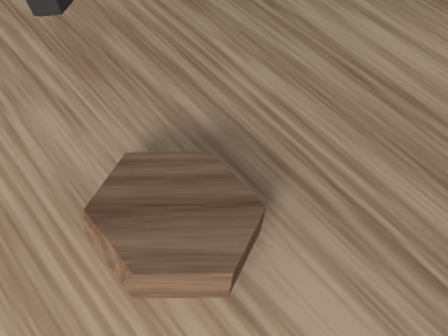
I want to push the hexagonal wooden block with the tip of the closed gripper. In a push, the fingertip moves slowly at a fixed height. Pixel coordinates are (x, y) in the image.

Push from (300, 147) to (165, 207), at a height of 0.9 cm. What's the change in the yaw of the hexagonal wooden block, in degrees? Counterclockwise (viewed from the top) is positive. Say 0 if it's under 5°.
26

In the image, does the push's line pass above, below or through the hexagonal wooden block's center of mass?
Above it

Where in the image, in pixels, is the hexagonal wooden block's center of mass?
(173, 220)

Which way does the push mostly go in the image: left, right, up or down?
left
